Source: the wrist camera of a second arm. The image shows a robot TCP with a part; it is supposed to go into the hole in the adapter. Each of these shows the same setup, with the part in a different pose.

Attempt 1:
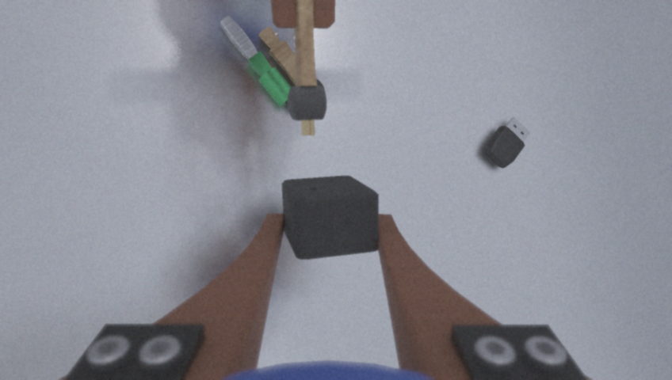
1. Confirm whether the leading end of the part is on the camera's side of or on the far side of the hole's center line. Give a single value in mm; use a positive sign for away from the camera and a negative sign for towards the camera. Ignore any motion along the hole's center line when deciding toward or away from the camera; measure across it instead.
0

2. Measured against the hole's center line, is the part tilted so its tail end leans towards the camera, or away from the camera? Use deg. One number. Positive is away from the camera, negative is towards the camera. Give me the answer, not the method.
0

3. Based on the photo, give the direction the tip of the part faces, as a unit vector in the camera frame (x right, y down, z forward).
[0.03, 0.98, 0.21]

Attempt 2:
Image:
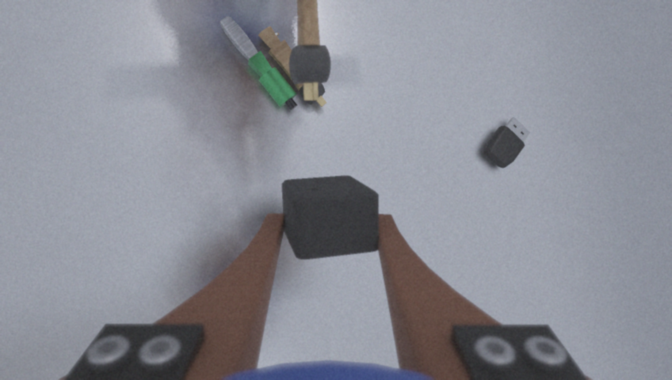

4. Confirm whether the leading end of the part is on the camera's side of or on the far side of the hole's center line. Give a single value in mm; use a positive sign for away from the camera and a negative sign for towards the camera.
-5

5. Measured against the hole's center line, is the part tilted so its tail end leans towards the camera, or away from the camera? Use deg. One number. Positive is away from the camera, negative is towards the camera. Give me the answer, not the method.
0

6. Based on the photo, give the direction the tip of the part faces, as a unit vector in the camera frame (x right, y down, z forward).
[0.03, 0.98, 0.21]

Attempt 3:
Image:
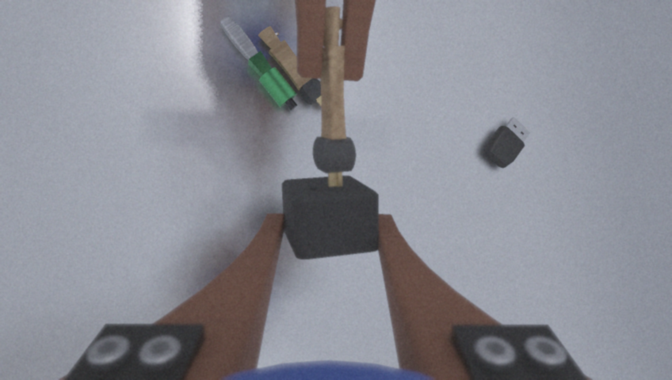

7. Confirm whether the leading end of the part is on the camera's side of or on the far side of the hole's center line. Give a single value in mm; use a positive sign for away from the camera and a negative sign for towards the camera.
-4

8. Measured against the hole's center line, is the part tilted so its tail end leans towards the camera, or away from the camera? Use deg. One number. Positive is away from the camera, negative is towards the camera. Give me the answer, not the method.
-1

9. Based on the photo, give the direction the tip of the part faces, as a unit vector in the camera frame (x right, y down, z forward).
[0.02, 0.97, 0.22]

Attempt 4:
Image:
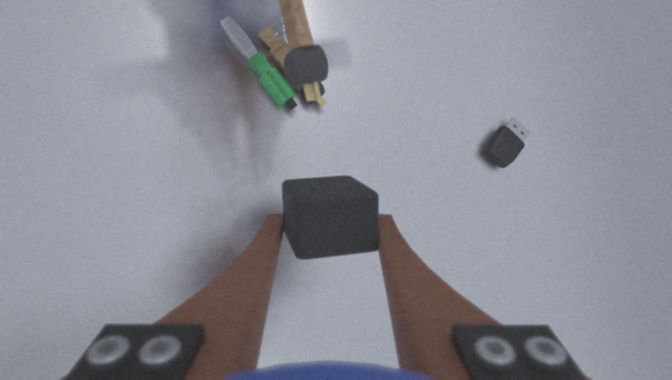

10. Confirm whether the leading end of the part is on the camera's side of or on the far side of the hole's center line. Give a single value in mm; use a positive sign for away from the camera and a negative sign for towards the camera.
-2

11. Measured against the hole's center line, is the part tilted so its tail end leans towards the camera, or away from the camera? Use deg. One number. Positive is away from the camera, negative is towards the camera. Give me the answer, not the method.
6

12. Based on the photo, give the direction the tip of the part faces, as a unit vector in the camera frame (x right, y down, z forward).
[0.22, 0.97, 0.12]

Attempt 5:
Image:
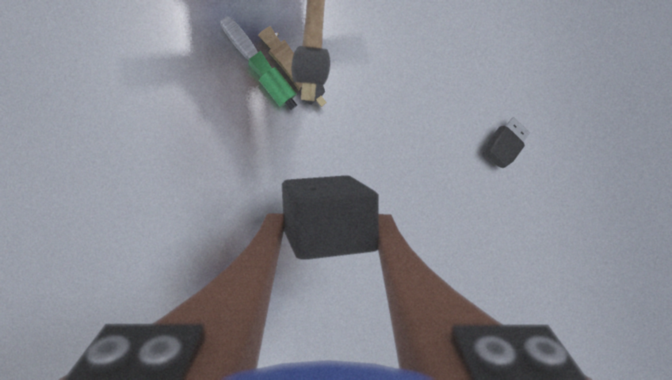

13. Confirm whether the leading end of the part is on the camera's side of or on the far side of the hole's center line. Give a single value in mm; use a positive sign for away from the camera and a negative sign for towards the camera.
-2

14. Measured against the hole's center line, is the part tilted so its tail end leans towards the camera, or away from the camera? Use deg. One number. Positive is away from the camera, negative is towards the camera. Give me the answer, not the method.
-1

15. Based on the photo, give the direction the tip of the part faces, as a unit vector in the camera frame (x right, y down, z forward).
[-0.10, 0.97, 0.22]

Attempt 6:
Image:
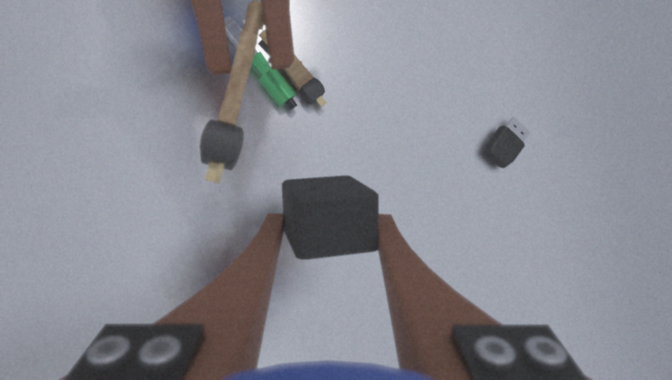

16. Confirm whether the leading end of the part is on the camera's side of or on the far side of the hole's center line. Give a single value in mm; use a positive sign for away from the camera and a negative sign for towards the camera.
-20

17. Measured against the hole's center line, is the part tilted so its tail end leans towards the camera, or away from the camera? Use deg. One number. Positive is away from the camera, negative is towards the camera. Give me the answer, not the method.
22

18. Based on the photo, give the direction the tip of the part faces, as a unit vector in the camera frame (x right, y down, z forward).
[-0.19, 0.96, -0.21]

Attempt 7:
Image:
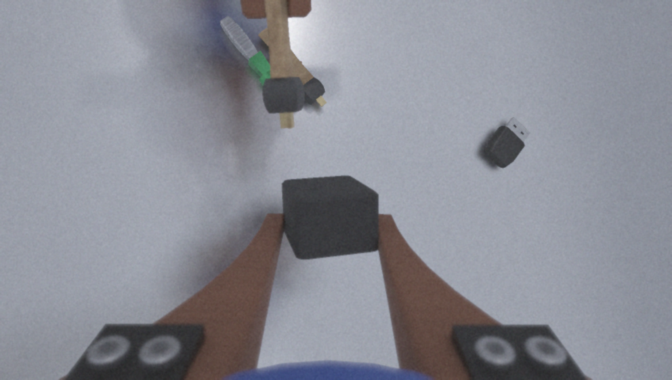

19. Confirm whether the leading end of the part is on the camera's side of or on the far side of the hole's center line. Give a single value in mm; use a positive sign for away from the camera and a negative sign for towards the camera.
-1

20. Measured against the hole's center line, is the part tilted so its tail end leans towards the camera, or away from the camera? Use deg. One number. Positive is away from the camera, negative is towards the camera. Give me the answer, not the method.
-2

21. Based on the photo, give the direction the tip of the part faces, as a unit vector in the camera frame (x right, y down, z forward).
[0.06, 0.97, 0.24]
